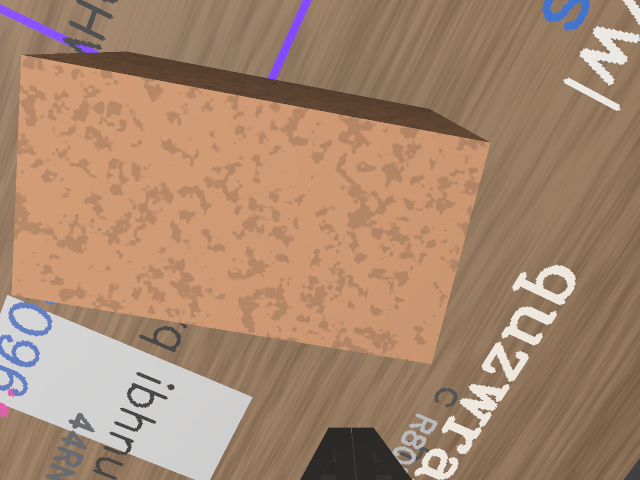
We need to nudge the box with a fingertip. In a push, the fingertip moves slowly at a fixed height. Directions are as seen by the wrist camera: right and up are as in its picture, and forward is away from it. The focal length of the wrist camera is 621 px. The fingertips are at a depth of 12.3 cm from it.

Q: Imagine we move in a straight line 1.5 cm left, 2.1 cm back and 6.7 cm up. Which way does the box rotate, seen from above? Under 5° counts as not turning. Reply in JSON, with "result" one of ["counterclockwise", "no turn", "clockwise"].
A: {"result": "counterclockwise"}
